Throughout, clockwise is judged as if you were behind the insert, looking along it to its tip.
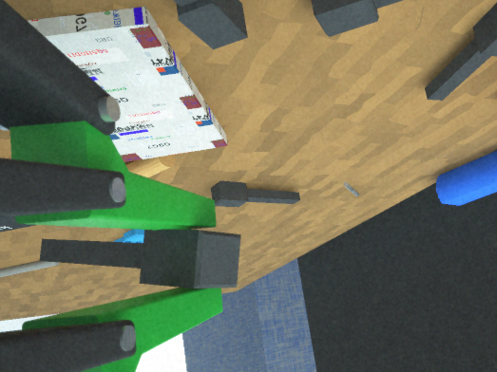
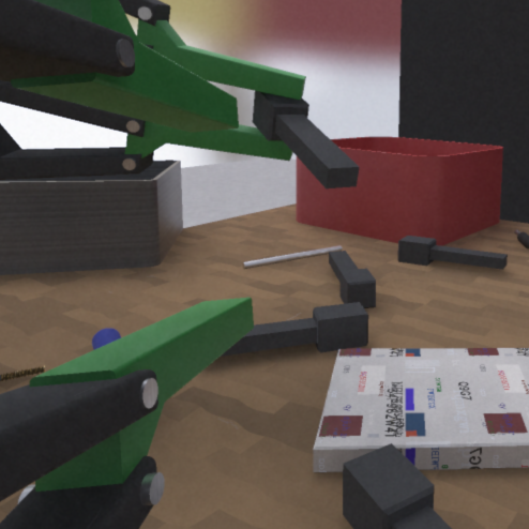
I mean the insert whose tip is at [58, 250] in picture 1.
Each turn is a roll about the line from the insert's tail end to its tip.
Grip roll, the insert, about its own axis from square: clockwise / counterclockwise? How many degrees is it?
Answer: clockwise, 6°
